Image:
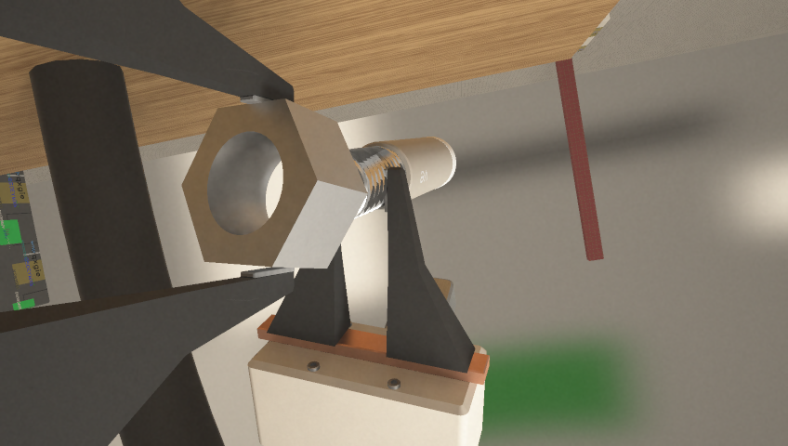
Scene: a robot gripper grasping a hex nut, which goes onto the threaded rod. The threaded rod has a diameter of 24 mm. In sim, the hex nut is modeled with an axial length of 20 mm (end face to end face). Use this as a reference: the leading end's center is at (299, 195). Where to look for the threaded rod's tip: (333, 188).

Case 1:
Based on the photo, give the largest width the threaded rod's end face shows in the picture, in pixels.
68
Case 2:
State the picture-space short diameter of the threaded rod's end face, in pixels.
60
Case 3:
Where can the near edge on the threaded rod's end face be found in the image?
(363, 180)
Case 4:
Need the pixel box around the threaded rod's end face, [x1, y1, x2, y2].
[304, 154, 364, 221]
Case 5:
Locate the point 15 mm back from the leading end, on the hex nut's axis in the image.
(259, 186)
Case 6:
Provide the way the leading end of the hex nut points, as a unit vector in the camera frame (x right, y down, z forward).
[0.50, 0.10, 0.86]
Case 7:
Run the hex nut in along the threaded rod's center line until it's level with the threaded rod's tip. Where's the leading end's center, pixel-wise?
(342, 184)
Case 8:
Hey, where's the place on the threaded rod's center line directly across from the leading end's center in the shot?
(289, 199)
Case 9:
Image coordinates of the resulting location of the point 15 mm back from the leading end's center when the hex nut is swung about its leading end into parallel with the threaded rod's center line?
(268, 203)
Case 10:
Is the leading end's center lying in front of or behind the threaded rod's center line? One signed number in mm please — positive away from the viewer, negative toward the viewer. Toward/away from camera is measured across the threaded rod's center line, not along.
-3.5
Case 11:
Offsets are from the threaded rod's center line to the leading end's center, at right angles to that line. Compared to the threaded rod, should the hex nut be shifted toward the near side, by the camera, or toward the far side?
Toward the far side, 3.5 mm.
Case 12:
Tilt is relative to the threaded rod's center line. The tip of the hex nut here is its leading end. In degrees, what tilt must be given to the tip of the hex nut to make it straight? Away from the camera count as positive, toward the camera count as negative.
+7°
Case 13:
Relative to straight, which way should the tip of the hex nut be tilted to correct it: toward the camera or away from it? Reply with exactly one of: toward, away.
away
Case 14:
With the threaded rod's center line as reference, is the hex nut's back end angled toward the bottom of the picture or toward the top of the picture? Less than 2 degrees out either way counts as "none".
Up
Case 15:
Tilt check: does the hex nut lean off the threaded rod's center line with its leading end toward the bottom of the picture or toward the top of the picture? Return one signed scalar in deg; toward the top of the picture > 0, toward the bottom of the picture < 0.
-17
